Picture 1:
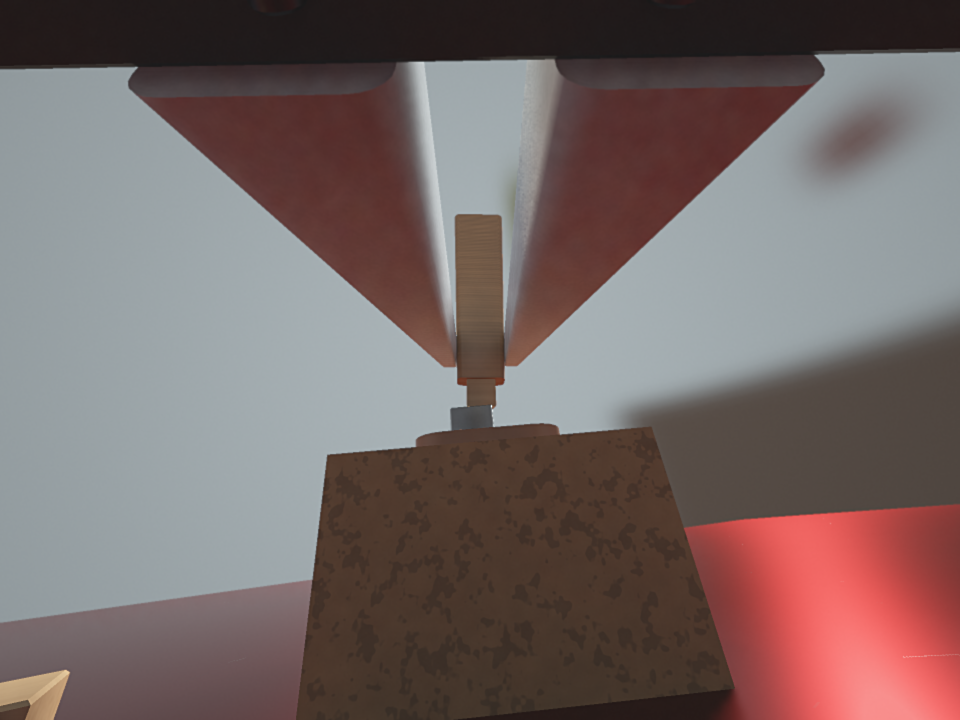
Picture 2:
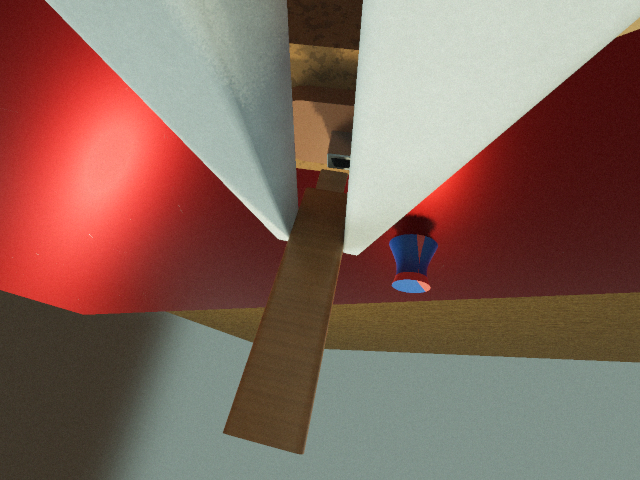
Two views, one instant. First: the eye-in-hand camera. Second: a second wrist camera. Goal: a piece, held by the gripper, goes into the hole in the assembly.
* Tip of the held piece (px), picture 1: (481, 408)
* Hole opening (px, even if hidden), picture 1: (471, 409)
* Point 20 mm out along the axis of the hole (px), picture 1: (466, 349)
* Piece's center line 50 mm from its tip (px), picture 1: (479, 278)
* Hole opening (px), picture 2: (345, 163)
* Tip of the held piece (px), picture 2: (334, 174)
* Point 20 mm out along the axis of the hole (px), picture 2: (336, 218)
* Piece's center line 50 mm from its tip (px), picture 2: (295, 324)
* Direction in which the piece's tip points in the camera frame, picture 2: [0.23, -0.87, 0.43]
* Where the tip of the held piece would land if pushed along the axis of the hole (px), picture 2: (335, 170)
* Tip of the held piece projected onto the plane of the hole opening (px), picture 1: (481, 413)
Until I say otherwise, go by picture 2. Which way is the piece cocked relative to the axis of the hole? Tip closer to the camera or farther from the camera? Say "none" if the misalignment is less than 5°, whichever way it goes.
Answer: none
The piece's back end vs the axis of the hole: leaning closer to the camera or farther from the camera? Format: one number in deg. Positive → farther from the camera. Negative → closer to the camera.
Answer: 0
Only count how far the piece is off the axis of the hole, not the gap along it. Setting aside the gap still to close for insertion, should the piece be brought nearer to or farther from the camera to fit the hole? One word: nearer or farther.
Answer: nearer
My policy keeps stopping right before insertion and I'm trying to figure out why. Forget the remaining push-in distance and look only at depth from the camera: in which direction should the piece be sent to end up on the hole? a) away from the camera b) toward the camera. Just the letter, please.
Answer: b
